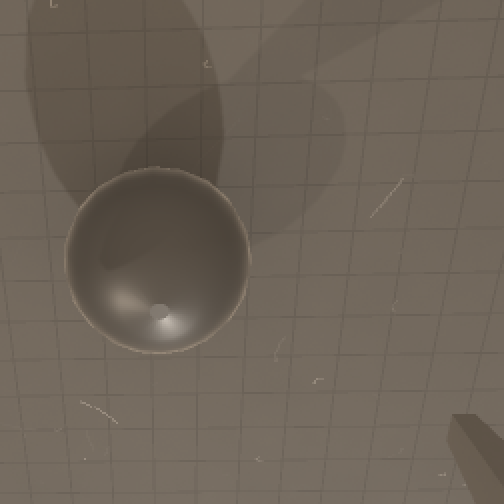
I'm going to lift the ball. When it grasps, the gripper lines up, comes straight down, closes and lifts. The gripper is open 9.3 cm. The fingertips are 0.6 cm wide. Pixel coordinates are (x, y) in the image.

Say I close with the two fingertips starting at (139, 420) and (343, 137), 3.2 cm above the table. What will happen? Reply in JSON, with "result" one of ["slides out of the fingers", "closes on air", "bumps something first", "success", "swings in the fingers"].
{"result": "slides out of the fingers"}
